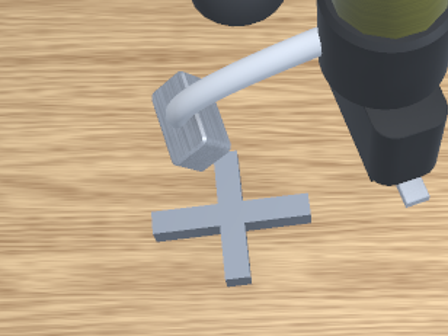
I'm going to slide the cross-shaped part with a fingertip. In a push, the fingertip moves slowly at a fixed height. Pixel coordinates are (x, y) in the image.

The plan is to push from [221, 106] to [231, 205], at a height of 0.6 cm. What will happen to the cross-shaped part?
It slides along with almost no turn.
